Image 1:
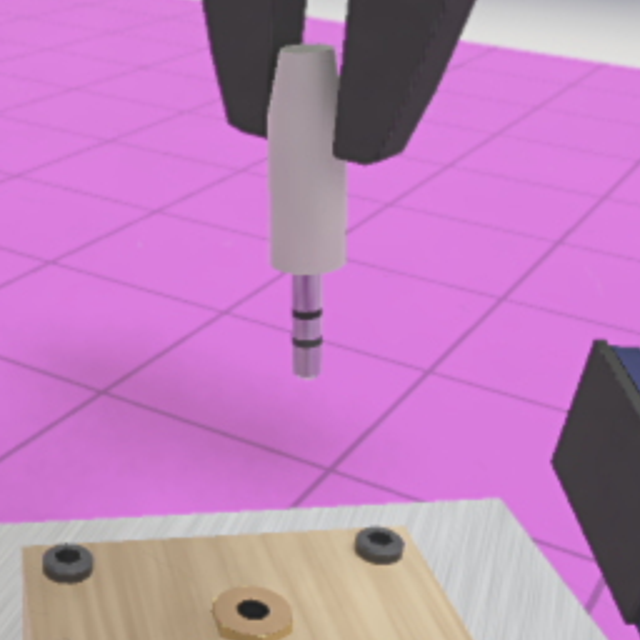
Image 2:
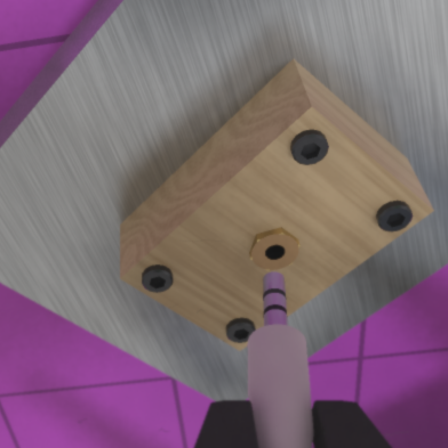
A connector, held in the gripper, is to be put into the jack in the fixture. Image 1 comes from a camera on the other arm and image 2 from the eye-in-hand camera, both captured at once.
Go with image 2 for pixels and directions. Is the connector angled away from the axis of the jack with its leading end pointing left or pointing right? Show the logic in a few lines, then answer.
Leading end at (273, 277)
30 mm back along its center line: (281, 434)
If it were straight, that would be at (308, 430)
The difference has a component of 27.7 px left
At about 7.67 px/mm, that's 27.7 / 7.67 = 3.6 mm
Its tail end leans asin(3.6 / 30) = 7° that way, so its leading end points right
Answer: Right
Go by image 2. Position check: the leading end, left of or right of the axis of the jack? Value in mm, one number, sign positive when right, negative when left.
-1.3
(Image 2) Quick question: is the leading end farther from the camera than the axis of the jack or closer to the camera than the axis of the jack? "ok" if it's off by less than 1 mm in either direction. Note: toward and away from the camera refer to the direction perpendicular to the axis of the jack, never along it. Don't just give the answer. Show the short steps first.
Image 2: leading end at (273, 277), jack at (275, 252)
Image 1: leading end at (306, 375), jack at (252, 610)
Let g be the gap along the axis, d the offset away from image 2's camera, and s the offset to the right in image 2
s ≈ -1.3 mm
In image 2 it looks 3.9 mm out along the axis: 0.67 g + 0.75 d = 3.9
In image 1 it looks 28.5 mm out along the axis: 0.79 g - 0.59 d - 0.16 s = 28.5
Solving: g = 23.8 mm, d = -16.1 mm
Answer: Closer
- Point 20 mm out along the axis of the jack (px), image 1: (269, 466)
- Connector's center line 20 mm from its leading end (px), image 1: (306, 209)
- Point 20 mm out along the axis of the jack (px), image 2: (292, 324)
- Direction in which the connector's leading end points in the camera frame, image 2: [0.11, -0.70, 0.70]
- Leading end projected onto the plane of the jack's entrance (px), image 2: (253, 190)
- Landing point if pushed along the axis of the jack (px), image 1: (285, 538)
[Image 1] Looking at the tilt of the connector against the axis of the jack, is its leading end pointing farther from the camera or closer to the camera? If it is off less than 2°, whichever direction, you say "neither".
neither
